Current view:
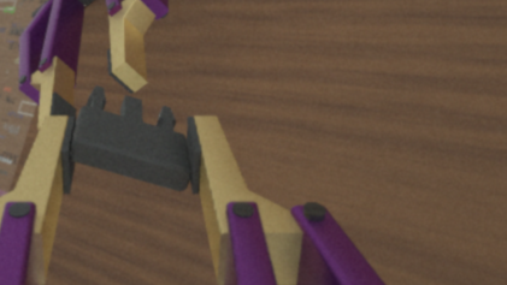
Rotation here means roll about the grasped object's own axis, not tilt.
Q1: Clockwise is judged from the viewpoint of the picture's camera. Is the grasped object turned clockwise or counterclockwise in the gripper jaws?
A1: Clockwise
